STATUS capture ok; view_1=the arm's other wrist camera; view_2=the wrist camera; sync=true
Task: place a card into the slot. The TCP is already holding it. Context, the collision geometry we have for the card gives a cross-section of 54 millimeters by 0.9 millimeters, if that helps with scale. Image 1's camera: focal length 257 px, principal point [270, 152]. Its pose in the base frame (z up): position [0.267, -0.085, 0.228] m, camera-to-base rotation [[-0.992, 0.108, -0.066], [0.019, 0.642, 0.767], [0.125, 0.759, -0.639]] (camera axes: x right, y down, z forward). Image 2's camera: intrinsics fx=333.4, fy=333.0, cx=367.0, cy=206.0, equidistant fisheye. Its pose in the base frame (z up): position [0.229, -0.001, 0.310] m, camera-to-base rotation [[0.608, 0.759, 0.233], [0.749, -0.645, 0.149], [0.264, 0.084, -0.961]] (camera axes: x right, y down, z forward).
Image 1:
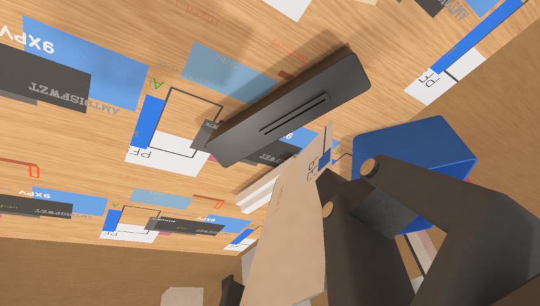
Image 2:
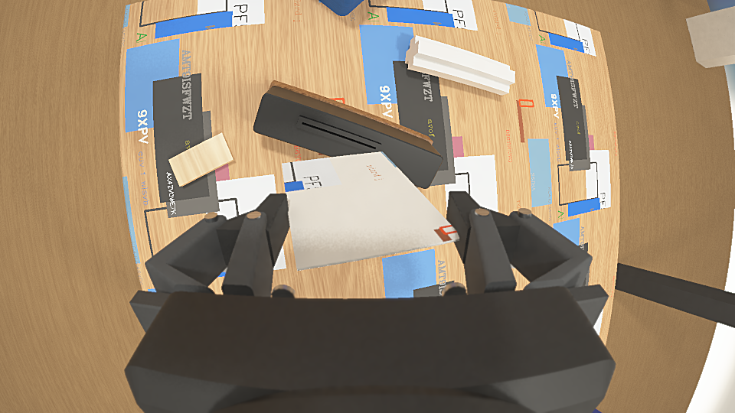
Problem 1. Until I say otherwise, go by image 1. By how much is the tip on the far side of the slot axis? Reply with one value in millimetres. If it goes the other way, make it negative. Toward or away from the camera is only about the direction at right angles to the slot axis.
-2
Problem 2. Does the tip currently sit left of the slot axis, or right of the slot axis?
Right
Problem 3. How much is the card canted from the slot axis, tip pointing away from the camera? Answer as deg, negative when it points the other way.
-8.0
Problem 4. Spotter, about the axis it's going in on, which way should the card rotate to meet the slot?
Clockwise
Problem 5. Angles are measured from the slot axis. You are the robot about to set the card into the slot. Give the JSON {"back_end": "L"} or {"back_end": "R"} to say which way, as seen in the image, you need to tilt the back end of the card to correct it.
{"back_end": "R"}
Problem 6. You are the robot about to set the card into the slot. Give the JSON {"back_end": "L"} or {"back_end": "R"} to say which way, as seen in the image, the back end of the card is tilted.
{"back_end": "L"}
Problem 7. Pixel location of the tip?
[301, 152]
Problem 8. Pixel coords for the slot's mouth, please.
[293, 117]
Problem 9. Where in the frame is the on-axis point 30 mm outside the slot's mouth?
[291, 134]
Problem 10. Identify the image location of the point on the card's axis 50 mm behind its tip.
[287, 223]
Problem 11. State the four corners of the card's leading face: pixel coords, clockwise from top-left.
[330, 121], [331, 122], [278, 178], [277, 177]
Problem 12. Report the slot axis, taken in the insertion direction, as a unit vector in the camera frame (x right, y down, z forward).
[0.13, -0.48, 0.87]
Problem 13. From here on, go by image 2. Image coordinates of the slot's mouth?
[339, 135]
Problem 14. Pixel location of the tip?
[333, 157]
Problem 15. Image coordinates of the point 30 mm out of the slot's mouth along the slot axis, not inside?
[341, 150]
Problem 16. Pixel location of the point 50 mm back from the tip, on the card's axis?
[356, 200]
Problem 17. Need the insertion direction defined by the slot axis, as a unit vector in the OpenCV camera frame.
[-0.11, -0.48, 0.87]
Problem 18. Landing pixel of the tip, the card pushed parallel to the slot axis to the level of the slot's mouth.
[331, 128]
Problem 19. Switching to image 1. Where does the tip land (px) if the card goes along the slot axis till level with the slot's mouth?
[303, 116]
